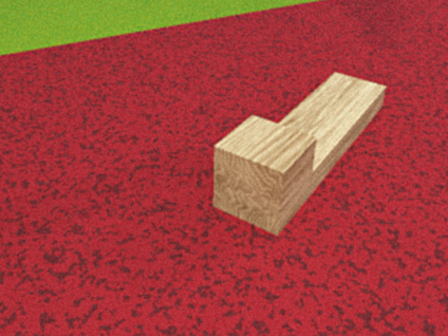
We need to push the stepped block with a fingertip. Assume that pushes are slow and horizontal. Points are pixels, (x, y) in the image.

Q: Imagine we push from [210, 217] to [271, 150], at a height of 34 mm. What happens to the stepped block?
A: It slides along with almost no turn.
